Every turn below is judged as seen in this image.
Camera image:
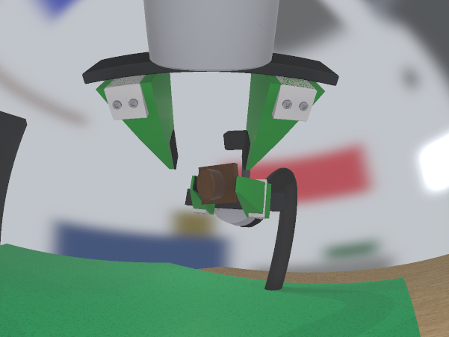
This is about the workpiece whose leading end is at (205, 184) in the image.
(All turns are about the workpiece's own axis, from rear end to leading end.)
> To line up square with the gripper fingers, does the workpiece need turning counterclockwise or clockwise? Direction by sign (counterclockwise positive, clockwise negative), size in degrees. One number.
-7
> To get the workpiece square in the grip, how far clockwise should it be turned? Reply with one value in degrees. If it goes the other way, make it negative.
7
